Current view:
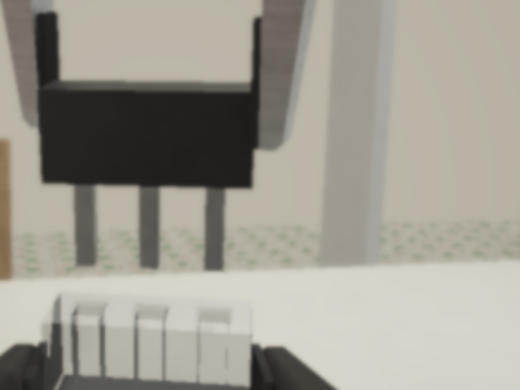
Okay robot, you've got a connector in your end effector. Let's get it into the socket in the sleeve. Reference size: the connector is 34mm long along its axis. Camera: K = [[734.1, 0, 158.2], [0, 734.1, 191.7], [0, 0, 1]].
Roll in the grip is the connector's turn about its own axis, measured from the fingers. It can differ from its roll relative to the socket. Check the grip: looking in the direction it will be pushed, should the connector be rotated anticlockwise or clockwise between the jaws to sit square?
It should be rotated clockwise between the jaws.
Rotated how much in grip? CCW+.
+20°
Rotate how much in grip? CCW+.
-20°
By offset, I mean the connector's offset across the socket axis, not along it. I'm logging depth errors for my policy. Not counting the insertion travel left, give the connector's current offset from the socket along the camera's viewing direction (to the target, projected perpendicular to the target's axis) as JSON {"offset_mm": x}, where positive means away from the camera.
{"offset_mm": 2}
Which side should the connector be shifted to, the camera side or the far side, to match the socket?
The camera side, 2 mm.
